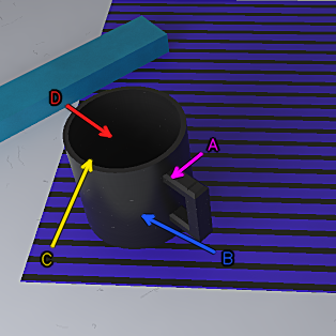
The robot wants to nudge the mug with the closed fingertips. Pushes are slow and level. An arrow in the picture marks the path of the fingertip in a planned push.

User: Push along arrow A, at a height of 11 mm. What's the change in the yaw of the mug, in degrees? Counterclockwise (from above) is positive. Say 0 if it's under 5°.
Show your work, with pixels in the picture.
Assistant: The push goes from (201, 153) to (173, 176).
In the picture, it goes mostly left.
The center of mass is at (140, 178). Projected to the push's height, it's at (144, 198).
The push's line passes through the center of mass.
Pushing left, through the center of mass, slides it with almost no turn.
Answer: 0
